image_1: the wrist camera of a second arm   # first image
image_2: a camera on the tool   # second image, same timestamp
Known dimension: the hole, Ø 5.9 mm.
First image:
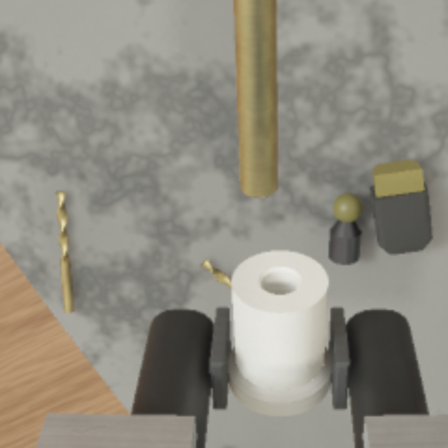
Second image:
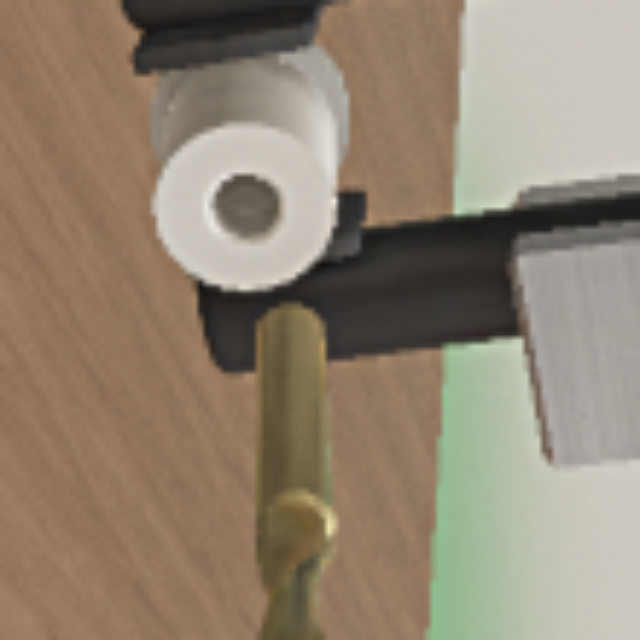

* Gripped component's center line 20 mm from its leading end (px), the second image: (293, 458)
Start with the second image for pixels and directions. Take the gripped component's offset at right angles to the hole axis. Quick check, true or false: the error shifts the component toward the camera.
False
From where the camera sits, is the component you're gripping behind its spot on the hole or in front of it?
Behind
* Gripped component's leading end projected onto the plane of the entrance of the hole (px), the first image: (261, 294)
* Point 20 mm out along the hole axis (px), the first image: (280, 173)
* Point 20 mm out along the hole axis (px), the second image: (239, 311)
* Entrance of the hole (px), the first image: (280, 280)
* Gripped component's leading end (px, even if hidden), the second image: (290, 332)
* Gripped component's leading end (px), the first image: (259, 189)
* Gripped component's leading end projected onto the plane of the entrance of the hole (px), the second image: (291, 230)
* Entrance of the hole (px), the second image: (245, 208)
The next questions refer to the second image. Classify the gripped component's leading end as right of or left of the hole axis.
Right
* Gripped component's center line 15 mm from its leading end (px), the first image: (257, 93)
